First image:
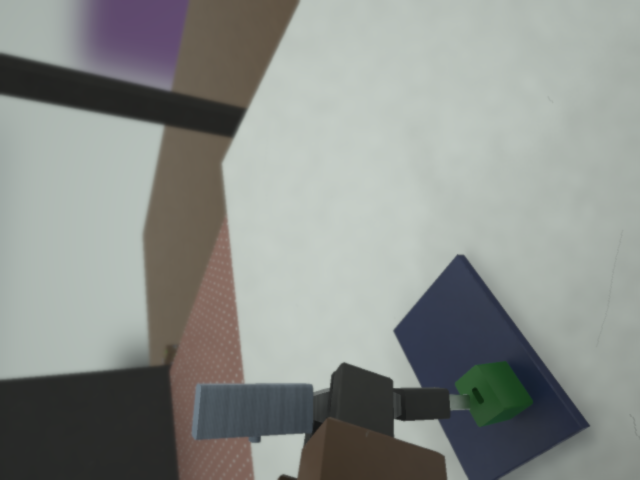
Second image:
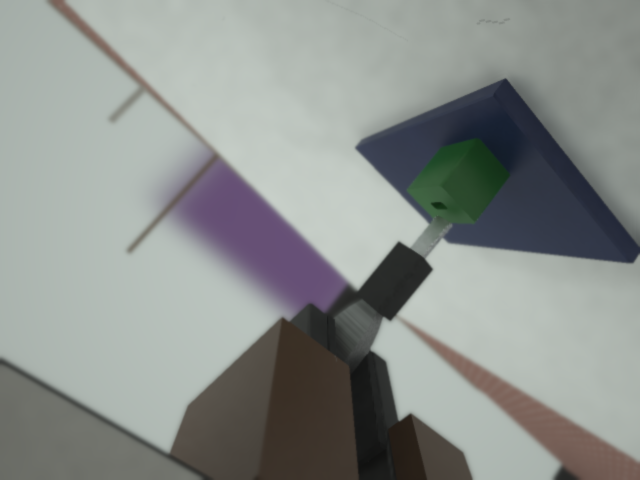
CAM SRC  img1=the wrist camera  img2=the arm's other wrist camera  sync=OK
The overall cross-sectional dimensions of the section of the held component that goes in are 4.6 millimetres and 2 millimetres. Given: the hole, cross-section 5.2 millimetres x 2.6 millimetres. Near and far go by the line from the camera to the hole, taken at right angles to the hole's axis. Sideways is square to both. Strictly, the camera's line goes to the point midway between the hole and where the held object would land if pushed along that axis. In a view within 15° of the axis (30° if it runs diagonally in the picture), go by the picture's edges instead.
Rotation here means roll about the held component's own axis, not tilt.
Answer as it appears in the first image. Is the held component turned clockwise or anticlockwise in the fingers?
Clockwise
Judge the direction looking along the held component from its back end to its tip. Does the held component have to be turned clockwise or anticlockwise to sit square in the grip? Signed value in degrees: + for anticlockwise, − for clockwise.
31
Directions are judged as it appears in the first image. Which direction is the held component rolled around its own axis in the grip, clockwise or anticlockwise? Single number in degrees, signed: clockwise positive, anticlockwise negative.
31
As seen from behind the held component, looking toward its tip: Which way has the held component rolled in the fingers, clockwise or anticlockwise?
Clockwise
